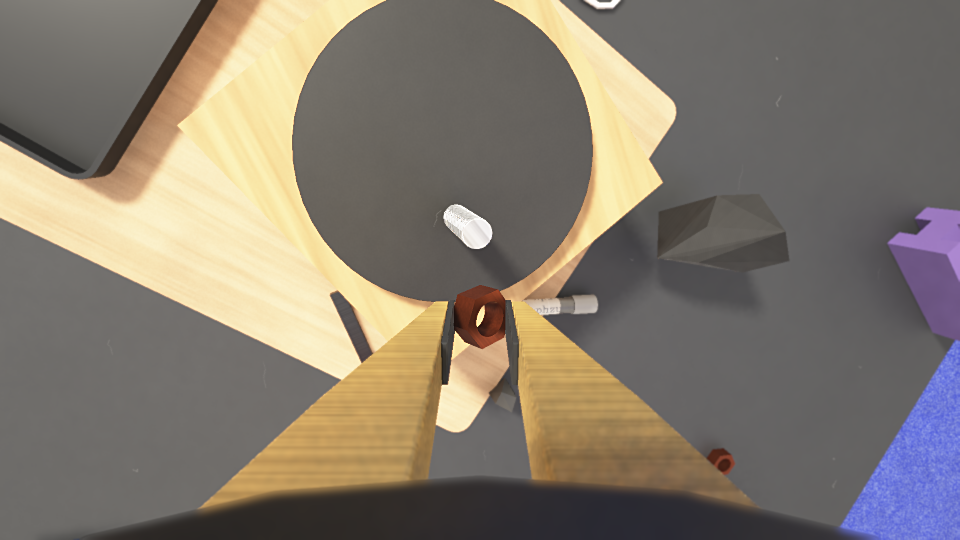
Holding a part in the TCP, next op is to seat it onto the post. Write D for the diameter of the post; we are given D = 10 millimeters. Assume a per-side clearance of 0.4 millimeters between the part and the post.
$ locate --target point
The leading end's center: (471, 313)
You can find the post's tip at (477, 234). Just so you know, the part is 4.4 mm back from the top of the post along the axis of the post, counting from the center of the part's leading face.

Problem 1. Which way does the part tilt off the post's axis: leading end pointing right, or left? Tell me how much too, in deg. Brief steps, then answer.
Leading end at (471, 313)
10 mm back along its center line: (493, 320)
If it were straight, that would be at (478, 324)
The difference has a component of 15.9 px right
At about 3.31 px/mm, that's 15.9 / 3.31 = 4.8 mm
Its tail end leans asin(4.8 / 10) = 29° that way, so its leading end points left
Final answer: Left, 29°
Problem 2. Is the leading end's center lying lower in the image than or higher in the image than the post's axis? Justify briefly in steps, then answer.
Leading end at (471, 313), post at (477, 234)
Gap along the axis ≈ 4.4 mm
Pushed straight on, it lands at (468, 308)
Its miss has a component of 74.2 px down in the image
Scale that way ≈ 3.08 px/mm
Offset = 74.2 / 3.08 = 24.1 mm
Final answer: Lower
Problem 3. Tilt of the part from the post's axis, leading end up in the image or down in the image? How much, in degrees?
Down, 2°
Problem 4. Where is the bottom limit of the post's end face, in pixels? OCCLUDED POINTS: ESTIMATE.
(477, 249)
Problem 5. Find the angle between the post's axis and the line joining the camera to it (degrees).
16°
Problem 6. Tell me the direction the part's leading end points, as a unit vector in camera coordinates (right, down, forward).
[-0.66, -0.15, 0.73]
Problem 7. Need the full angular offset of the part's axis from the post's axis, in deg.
29°
